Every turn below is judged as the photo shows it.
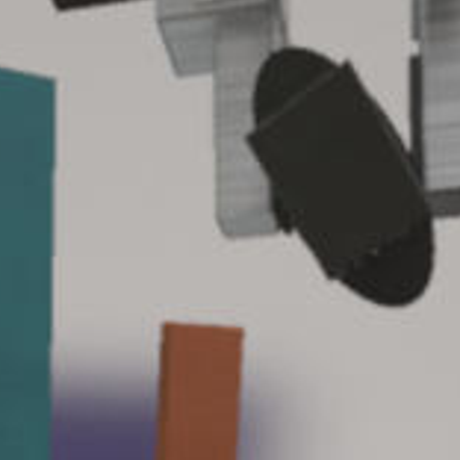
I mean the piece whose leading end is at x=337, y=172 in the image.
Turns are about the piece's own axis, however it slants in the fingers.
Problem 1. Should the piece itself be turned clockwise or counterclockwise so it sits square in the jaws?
Clockwise
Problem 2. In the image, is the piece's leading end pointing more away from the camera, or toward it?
Toward
